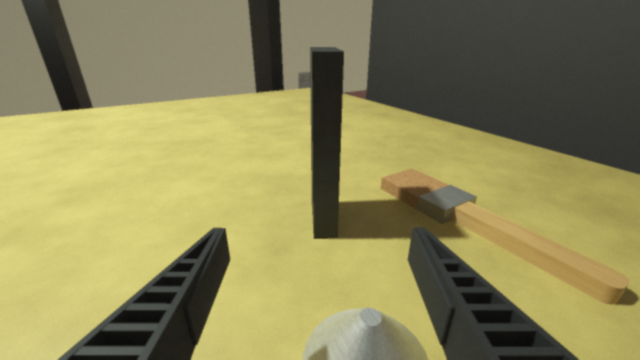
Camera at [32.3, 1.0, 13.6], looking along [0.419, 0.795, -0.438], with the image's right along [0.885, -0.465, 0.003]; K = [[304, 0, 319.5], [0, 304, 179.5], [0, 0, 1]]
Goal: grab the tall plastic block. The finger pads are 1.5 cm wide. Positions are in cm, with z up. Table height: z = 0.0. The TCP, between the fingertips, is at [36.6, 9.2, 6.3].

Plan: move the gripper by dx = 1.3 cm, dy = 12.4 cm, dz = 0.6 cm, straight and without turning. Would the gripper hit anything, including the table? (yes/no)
yes

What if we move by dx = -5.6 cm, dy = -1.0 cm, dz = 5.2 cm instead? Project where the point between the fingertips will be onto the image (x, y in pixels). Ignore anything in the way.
[97, 144]

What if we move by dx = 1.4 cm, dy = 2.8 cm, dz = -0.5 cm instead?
[318, 210]

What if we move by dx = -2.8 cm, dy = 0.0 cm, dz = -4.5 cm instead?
[258, 352]

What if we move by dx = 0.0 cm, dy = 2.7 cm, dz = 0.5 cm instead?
[291, 202]

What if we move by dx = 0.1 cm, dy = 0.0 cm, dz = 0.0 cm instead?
[321, 243]

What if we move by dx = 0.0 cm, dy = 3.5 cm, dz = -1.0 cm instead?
[286, 221]

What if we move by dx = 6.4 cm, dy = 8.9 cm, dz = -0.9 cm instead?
[341, 158]

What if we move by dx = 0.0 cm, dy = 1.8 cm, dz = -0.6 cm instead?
[299, 231]
